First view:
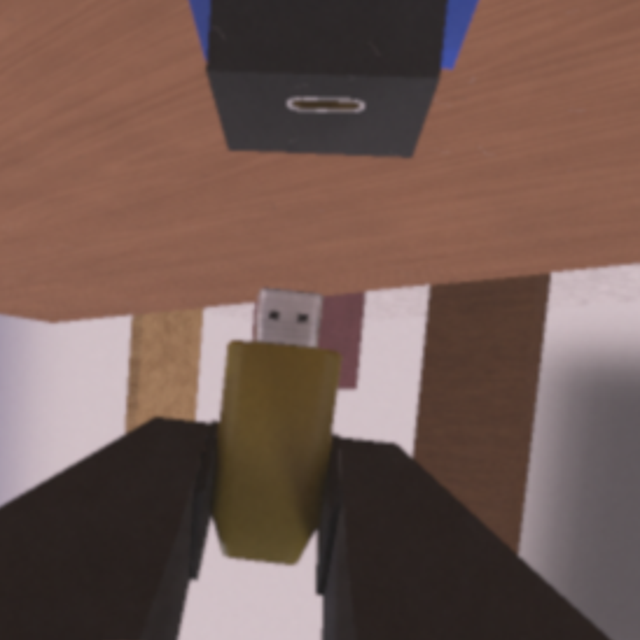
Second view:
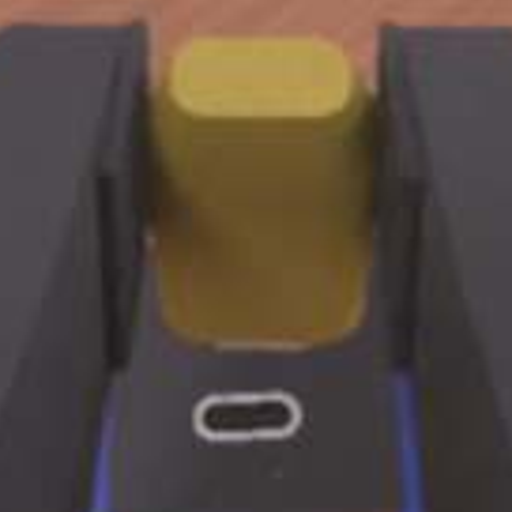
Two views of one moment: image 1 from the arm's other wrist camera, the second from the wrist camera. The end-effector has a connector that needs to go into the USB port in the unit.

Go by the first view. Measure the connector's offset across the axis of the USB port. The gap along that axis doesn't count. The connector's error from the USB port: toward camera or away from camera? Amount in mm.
Toward camera, 1.3 mm.

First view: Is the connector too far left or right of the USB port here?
left

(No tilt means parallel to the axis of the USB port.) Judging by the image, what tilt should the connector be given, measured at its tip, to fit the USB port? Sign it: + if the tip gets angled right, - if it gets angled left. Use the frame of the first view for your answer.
-2°

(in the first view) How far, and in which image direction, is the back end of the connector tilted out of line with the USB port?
2° to the left

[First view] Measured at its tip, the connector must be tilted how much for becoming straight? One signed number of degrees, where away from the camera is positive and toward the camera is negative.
+3°

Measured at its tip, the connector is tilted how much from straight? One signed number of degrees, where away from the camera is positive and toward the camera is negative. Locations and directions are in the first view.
-3°
